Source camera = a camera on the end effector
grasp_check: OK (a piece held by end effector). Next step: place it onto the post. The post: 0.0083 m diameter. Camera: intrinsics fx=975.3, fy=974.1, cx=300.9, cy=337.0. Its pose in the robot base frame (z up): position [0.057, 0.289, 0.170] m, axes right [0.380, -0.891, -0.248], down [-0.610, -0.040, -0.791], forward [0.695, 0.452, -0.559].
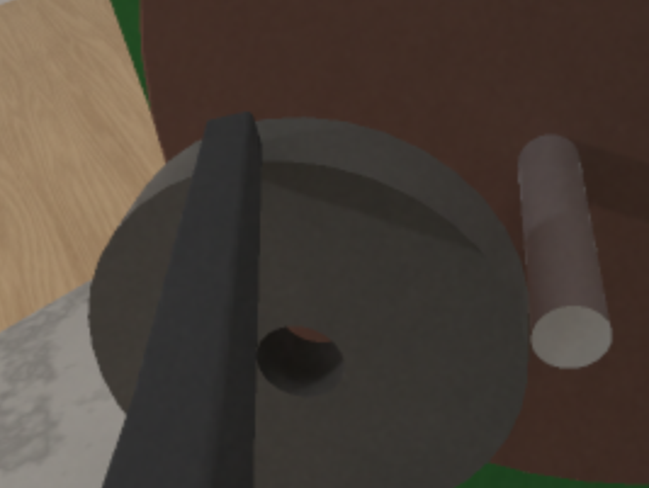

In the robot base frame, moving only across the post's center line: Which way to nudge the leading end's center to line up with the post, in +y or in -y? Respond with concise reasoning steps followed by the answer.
Move right ≈ 26.7 mm, along [0.25, -0.95, -0.20]
Move away from the camera ≈ 4.5 mm, along [-0.05, 0.19, -0.98]
y: 26.7 × -0.95 + 4.5 × 0.19 = -24.5 mm
Answer: -y
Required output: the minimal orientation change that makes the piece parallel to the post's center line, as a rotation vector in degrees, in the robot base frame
[0, -1, 3]
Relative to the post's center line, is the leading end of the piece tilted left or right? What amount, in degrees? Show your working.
Leading end at (317, 308)
10 mm back along its center line: (298, 367)
If it were straight, that would be at (304, 368)
The difference has a component of 5.5 px left
At about 10.18 px/mm, that's 5.5 / 10.18 = 0.5 mm
Its tail end leans asin(0.5 / 10) = 3° that way, so its leading end points right
Answer: Right, 3 deg
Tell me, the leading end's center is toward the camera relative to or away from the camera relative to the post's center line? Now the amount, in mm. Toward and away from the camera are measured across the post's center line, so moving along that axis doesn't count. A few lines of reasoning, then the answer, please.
Leading end at (317, 308), post at (571, 337)
Gap along the axis ≈ 2.8 mm
Pushed straight on, it lands at (320, 293)
Its miss has a component of 34.5 px toward the camera
Scale that way ≈ 7.59 px/mm
Offset = 34.5 / 7.59 = 4.5 mm
Answer: Toward, 4.5 mm
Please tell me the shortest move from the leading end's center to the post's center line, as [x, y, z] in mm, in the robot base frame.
[6.4, -24.4, -9.7]
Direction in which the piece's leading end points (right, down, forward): [0.19, -0.60, 0.78]
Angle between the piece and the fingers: 12 deg
